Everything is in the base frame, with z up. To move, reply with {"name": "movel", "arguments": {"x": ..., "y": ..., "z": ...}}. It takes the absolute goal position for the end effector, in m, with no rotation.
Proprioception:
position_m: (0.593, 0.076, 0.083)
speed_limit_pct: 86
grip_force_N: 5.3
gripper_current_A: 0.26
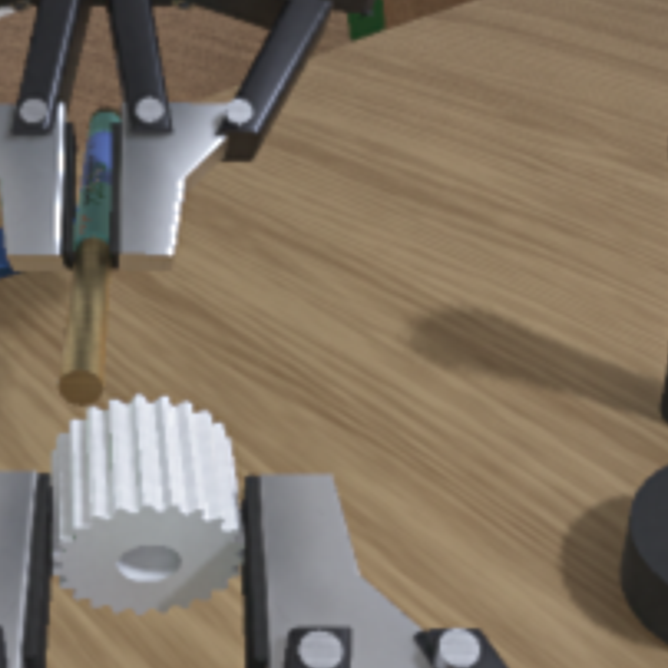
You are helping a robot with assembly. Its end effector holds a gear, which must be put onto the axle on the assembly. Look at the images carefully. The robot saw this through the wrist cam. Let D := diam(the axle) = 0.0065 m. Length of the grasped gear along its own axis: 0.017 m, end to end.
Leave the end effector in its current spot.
{"name": "movel", "arguments": {"x": 0.593, "y": 0.076, "z": 0.083}}
